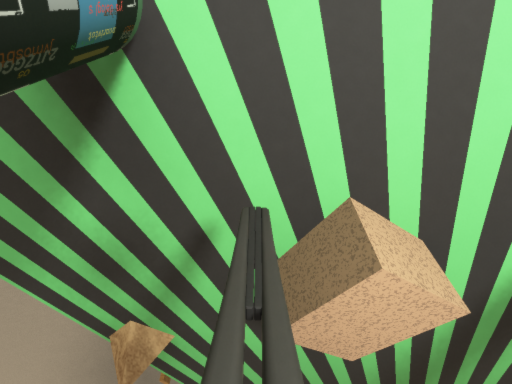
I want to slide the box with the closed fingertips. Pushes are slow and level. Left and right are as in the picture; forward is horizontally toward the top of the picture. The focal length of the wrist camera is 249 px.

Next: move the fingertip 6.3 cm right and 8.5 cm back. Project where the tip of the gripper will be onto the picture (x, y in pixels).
(356, 313)

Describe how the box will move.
It slides along with almost no turn.

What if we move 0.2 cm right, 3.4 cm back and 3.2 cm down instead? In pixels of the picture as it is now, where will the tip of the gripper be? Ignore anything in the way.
(259, 218)

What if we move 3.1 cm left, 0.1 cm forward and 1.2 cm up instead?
(173, 232)

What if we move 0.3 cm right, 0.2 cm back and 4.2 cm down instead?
(261, 164)
